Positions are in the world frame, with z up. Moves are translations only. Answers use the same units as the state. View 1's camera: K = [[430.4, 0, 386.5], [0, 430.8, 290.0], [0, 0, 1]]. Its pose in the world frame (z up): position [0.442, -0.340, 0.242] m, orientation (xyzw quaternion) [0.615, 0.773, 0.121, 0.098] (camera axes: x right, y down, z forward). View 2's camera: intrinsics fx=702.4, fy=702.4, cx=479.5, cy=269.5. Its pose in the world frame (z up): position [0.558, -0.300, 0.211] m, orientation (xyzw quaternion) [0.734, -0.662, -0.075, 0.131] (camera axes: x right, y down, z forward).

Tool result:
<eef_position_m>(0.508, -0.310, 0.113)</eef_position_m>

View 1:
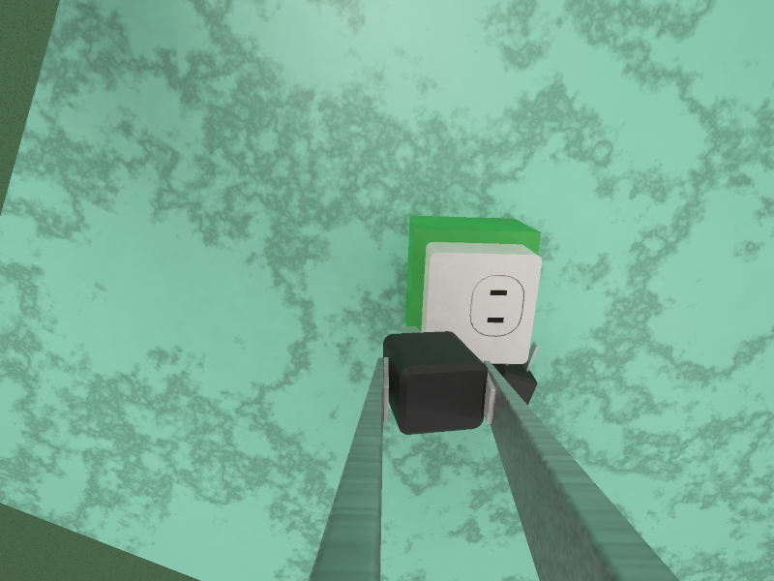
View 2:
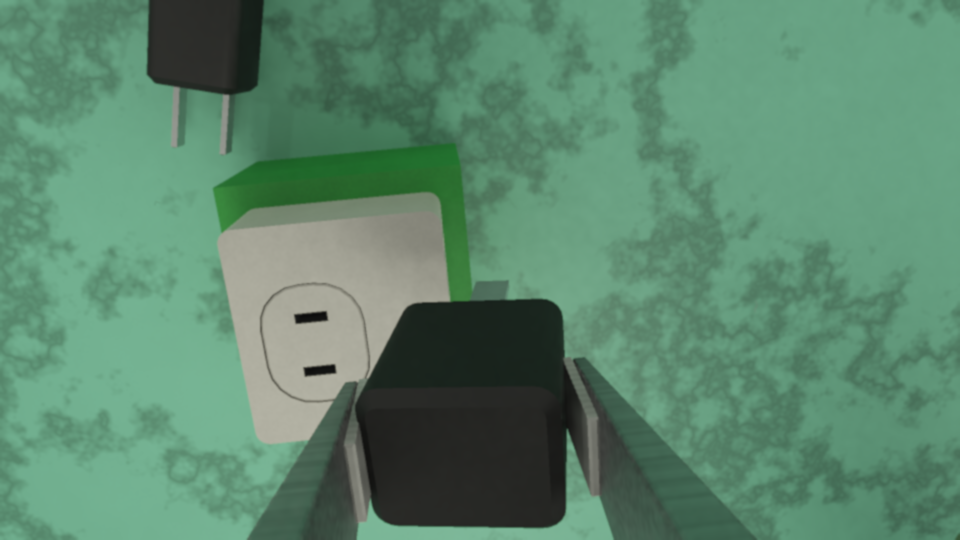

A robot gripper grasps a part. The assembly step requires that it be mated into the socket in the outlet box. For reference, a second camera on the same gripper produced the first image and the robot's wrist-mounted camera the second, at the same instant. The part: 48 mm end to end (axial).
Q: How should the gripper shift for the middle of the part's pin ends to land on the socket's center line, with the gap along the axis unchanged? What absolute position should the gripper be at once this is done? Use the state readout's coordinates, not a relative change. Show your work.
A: Now at (0.508, -0.310, 0.113)
Move by (-0.017, 0.037, 0.000)
x: 0.508 - 0.017 = 0.491
y: -0.310 + 0.037 = -0.273
z: 0.113 + 0.000 = 0.113
Answer: (0.491, -0.273, 0.113)
